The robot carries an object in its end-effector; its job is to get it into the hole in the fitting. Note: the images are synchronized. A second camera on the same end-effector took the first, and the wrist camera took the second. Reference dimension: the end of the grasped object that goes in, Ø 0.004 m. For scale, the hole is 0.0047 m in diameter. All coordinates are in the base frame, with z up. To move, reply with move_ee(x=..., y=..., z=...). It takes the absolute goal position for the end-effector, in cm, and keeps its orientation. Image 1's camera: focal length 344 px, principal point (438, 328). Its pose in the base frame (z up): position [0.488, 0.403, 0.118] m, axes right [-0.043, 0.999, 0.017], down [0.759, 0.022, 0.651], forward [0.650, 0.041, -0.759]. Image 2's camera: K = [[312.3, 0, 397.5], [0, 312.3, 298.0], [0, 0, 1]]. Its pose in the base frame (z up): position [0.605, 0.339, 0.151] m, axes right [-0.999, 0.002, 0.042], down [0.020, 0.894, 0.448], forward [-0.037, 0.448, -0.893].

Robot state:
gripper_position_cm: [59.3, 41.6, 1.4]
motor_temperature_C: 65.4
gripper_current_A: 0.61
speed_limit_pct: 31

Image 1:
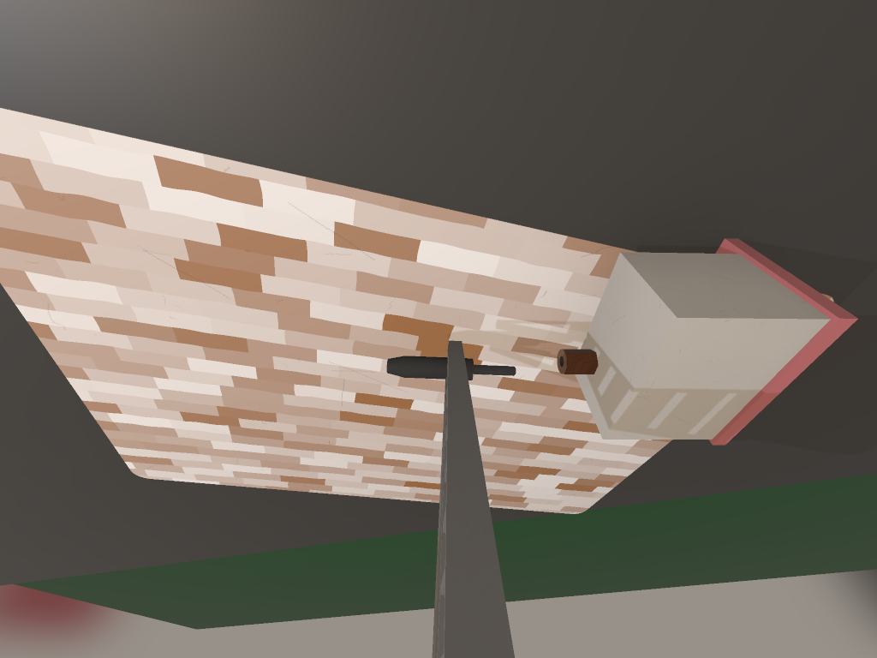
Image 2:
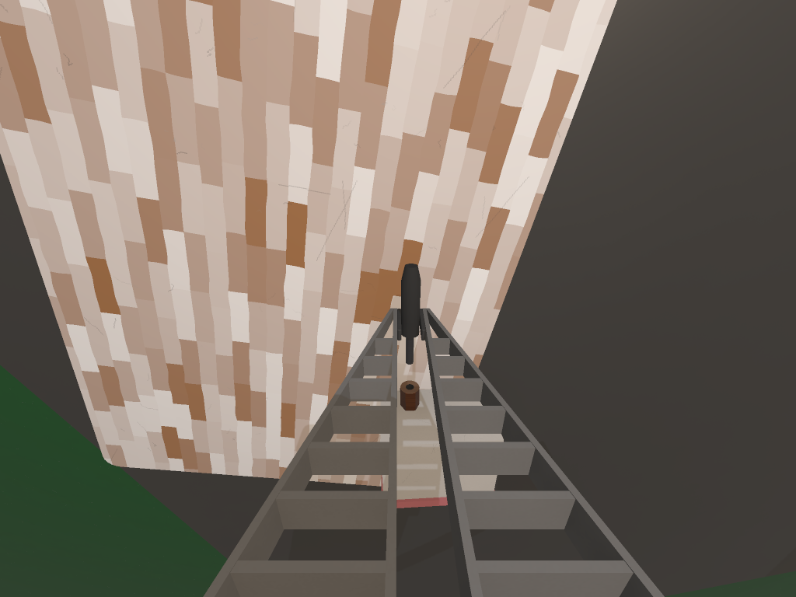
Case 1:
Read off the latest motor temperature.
65.4 C
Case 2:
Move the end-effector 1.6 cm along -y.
move_ee(x=59.3, y=40.0, z=1.4)
